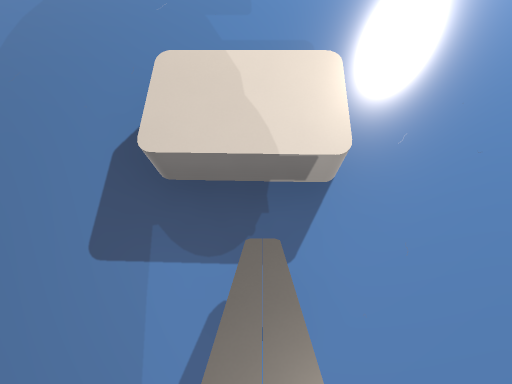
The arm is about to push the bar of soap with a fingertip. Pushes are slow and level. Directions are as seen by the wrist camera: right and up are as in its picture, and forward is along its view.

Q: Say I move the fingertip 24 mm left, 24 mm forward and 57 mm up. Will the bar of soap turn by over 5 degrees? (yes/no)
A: yes

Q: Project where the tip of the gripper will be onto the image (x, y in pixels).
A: (213, 116)

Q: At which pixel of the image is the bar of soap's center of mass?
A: (247, 115)

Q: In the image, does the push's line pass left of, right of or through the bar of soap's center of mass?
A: Left of it

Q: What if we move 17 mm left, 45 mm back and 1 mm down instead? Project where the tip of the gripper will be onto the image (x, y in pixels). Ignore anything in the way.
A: (197, 282)

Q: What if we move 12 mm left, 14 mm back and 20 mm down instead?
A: (230, 307)
